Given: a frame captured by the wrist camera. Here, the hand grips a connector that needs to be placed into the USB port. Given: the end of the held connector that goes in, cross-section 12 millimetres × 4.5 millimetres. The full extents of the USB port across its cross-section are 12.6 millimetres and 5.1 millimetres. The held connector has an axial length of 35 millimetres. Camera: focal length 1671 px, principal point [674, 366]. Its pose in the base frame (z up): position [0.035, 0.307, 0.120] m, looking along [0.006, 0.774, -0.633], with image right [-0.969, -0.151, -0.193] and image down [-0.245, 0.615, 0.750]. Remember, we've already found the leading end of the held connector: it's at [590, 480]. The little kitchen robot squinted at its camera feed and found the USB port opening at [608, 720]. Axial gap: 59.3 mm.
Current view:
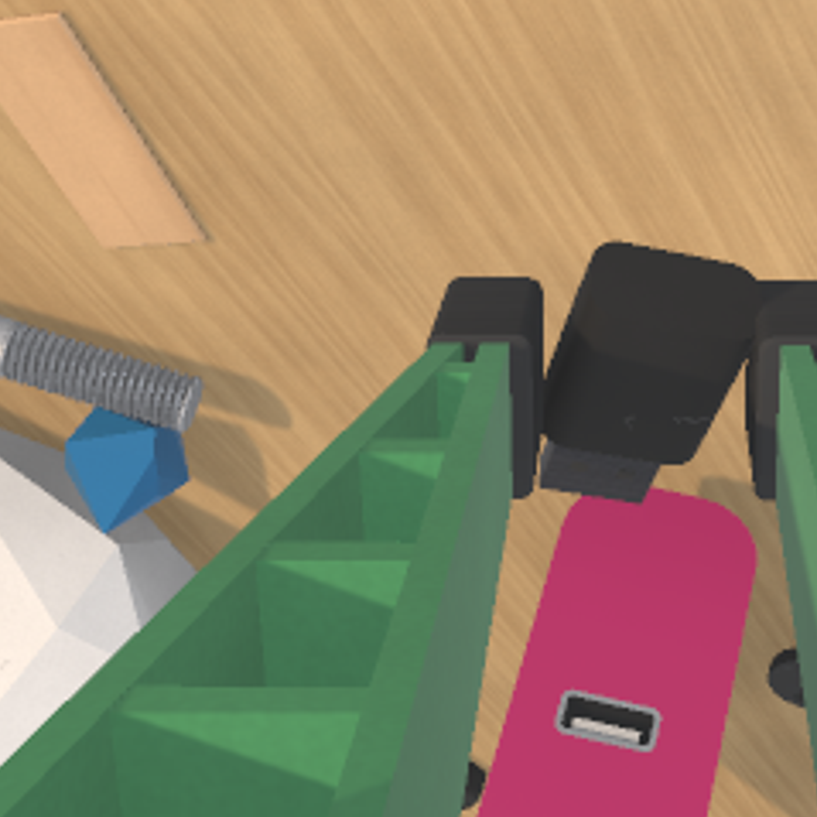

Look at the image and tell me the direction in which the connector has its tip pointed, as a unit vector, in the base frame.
[0.13, 0.99, 0.01]
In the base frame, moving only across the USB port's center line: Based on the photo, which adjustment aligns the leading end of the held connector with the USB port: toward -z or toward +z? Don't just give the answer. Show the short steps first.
Move to the right ≈ 6.3 mm, along [-0.99, -0.05, -0.10]
Move away from the viewer ≈ 1.3 mm, along [0.10, 0.00, -0.99]
z: 6.3 × -0.1 + 1.3 × -0.99 = -1.9 mm
So: -z
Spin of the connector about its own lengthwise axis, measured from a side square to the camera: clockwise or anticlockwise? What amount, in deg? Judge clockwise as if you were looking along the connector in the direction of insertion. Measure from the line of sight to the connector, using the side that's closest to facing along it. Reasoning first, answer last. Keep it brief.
Across its tip, its midline runs from [538, 472] to [642, 488]
Square to the camera, that would run from [542, 458] to [639, 502]
So it's rolled about 18° anticlockwise
So: Anticlockwise, 18°
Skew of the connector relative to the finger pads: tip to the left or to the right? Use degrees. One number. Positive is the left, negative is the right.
15
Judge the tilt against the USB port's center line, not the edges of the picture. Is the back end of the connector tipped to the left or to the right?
right
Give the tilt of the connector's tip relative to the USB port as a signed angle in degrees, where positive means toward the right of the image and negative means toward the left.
-10°
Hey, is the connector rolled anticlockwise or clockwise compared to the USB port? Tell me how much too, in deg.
Anticlockwise, 11°
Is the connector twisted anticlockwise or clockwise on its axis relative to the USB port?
Anticlockwise
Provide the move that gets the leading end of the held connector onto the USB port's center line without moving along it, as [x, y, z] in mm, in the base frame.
[-6.2, -0.3, -1.9]
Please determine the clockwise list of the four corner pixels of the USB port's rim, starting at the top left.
[568, 694], [655, 714], [648, 747], [560, 726]
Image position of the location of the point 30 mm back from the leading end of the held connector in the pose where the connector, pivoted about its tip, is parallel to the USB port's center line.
[611, 307]
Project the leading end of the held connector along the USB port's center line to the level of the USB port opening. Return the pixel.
[562, 722]
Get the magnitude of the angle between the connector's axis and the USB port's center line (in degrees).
10°
